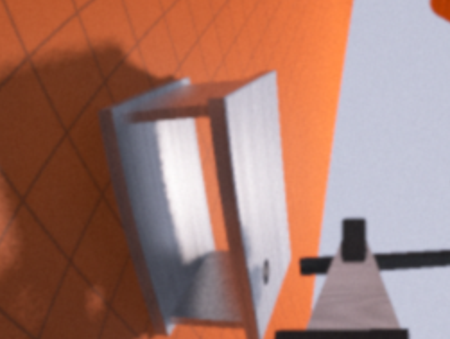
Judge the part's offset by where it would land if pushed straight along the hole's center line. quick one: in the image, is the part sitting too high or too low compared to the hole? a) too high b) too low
a

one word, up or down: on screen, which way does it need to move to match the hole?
down

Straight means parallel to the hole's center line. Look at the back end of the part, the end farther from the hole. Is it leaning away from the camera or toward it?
Away

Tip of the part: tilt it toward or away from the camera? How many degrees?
Away, 19°

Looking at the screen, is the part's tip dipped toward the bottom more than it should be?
Yes

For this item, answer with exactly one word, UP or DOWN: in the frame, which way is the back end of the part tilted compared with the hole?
UP

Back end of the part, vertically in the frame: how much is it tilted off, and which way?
5°, up
